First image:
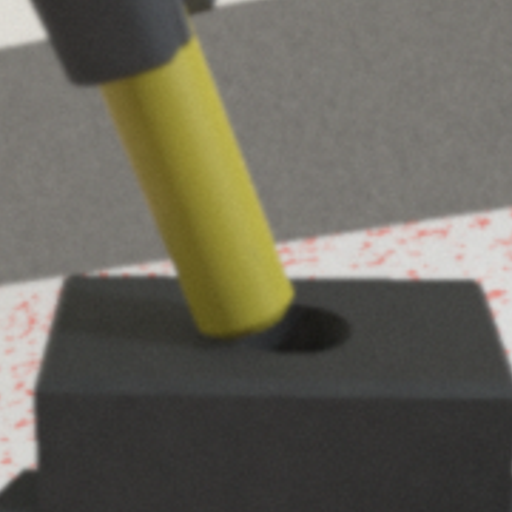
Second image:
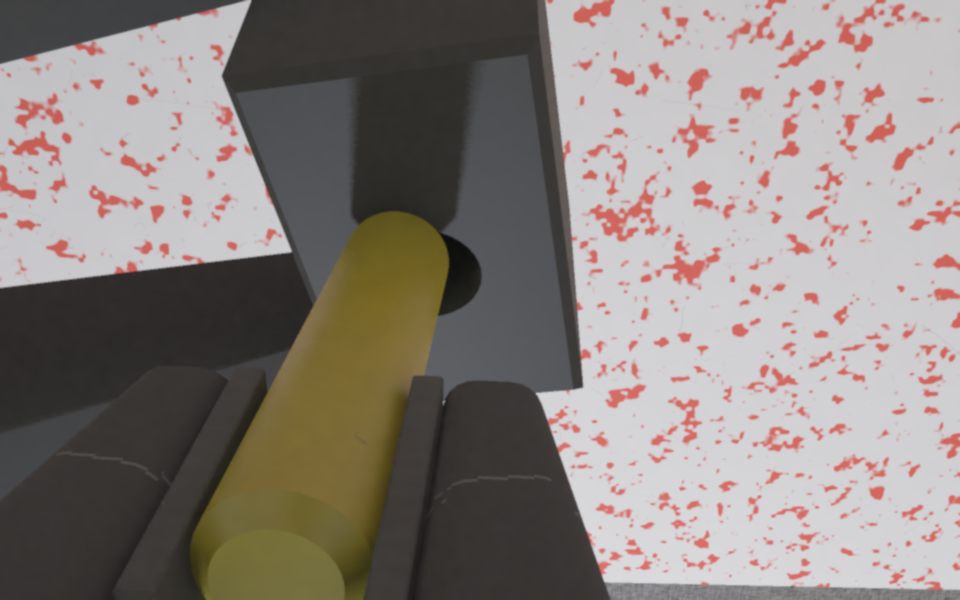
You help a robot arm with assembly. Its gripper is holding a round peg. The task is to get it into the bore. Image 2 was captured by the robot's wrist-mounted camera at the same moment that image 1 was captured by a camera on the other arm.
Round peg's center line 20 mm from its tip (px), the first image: x=170, y=122
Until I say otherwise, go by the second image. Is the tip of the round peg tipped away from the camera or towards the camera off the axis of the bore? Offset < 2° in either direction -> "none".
Away
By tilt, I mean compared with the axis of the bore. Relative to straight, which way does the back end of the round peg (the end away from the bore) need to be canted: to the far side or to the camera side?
Far side
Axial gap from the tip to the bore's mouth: 1 mm
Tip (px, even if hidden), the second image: x=398, y=255
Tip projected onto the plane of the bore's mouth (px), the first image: x=249, y=333
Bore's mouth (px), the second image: x=421, y=275
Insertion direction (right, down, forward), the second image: [0.02, -0.71, 0.71]
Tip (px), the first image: x=249, y=320
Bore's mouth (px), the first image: x=291, y=328
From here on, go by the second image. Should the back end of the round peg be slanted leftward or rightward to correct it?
It should be slanted rightward.
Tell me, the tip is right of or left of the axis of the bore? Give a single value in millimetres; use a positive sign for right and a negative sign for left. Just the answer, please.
-2
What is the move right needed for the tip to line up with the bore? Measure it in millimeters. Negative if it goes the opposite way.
2
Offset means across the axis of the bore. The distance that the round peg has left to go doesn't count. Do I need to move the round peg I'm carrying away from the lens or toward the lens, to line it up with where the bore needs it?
I need to move it away from the lens.
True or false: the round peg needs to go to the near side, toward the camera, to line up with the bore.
False
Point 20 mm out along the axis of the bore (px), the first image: x=298, y=120
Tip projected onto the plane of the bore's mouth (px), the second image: x=399, y=246
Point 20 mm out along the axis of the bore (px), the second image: x=406, y=447
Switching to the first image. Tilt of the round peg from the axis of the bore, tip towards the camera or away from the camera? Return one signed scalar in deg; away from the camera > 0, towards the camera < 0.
-1
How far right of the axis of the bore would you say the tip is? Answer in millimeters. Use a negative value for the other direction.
-4
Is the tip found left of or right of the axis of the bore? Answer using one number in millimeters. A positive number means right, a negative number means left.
-4
